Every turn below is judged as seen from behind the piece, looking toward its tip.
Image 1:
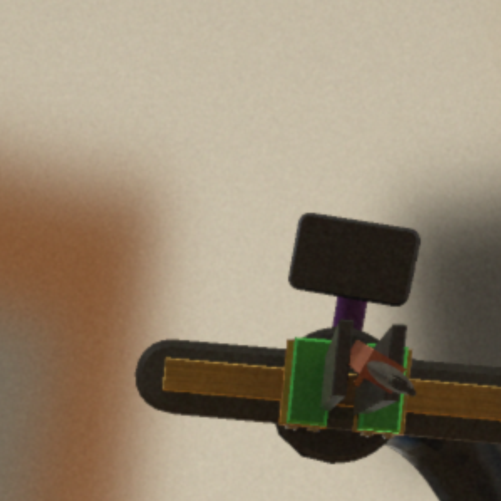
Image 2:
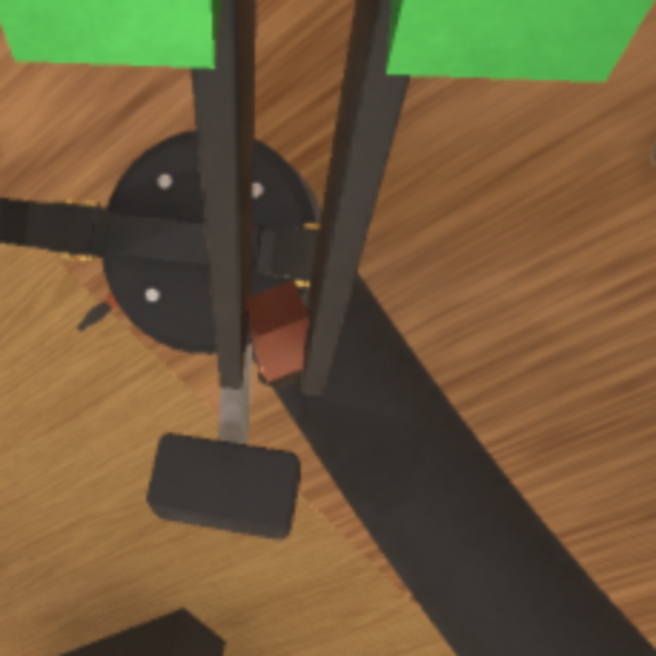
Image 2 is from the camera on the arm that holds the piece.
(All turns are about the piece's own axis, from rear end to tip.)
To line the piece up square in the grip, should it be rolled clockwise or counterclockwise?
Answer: Clockwise
